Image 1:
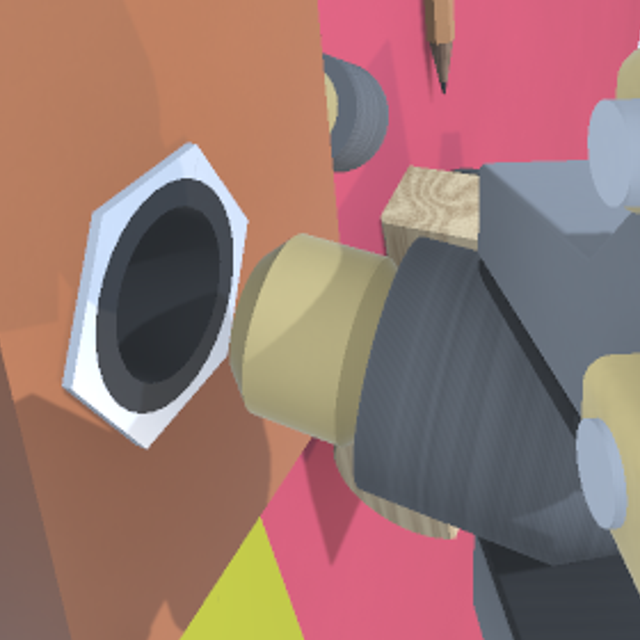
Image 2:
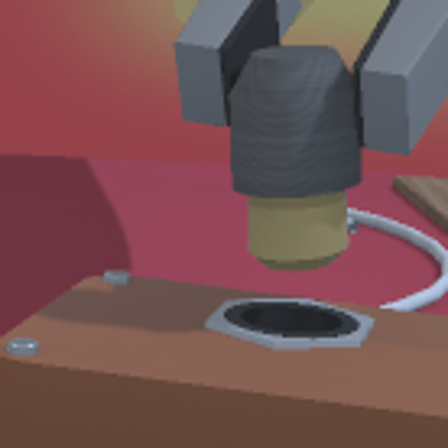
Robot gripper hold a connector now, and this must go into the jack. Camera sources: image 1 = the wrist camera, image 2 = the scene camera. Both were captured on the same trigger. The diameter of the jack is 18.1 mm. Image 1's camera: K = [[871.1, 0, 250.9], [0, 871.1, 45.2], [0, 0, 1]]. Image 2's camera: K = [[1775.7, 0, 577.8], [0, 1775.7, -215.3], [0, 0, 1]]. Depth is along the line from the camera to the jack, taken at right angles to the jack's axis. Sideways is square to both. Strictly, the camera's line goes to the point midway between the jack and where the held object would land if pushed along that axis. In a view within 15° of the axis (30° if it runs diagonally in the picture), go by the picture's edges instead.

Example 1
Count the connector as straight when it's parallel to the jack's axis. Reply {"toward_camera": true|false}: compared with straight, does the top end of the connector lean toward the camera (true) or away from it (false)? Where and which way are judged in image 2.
{"toward_camera": true}
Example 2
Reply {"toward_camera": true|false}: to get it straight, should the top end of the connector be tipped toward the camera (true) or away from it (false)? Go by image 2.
{"toward_camera": false}
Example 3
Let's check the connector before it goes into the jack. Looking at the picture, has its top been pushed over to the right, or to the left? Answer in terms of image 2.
Left
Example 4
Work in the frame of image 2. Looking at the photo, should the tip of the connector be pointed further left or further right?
It should be pointed further left.
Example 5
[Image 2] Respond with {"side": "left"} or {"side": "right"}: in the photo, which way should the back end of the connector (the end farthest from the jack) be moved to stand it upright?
{"side": "right"}
